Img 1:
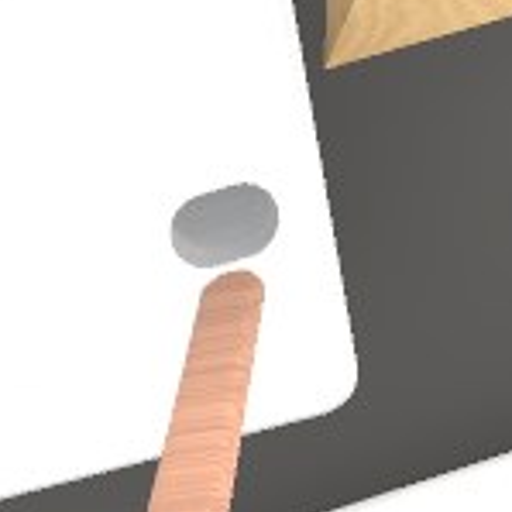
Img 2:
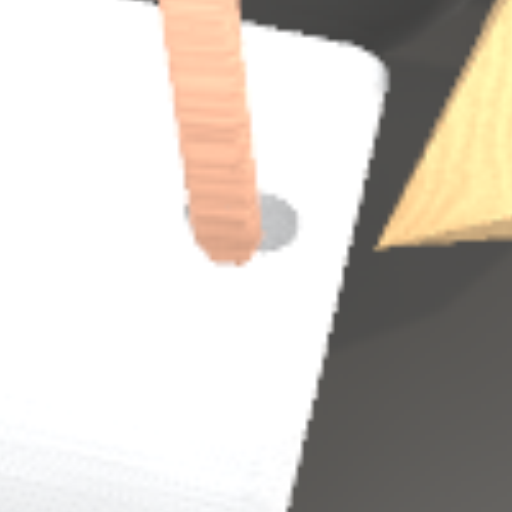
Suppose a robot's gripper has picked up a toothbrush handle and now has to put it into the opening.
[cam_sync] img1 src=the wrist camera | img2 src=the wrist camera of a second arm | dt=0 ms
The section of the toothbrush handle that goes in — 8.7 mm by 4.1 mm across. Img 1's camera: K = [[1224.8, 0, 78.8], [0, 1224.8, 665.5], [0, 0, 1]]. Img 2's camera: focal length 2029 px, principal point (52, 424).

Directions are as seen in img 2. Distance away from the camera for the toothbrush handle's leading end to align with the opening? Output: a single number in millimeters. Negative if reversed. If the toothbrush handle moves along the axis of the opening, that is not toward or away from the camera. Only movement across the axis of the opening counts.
7.3
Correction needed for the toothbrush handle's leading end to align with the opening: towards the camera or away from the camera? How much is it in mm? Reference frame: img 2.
Away, 7.3 mm
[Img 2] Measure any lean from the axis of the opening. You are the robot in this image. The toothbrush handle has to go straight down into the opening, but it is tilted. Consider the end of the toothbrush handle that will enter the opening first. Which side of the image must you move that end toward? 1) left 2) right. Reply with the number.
1
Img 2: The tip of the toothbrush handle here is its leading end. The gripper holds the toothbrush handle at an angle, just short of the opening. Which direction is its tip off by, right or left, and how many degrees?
Right, 11 degrees
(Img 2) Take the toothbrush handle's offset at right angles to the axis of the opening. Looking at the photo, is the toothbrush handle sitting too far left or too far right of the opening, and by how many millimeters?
Too far left, 0.7 mm
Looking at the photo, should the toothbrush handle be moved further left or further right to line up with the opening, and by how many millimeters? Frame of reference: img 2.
Further right, 0.7 mm
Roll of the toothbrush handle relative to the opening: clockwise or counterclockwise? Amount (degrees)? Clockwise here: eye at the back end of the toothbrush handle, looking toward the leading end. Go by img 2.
Clockwise, 1°
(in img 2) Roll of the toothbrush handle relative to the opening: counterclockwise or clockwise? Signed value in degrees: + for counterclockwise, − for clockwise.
-1
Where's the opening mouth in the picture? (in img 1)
(224, 226)
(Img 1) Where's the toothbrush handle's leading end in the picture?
(235, 279)
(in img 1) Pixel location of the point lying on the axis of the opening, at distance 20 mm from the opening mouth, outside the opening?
(238, 287)
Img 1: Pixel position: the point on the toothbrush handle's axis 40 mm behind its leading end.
(202, 440)
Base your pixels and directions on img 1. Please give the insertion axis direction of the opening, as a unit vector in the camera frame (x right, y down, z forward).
[0.01, -0.64, 0.76]
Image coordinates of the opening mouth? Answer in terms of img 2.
(242, 217)
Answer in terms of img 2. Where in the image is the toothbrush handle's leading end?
(230, 256)
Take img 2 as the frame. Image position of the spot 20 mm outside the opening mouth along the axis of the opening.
(261, 105)
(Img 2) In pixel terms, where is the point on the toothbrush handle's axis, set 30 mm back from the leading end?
(207, 78)
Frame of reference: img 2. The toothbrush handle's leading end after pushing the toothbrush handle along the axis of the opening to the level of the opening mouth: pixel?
(229, 260)
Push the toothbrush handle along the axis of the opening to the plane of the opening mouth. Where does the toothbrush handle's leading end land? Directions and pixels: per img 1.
(235, 277)
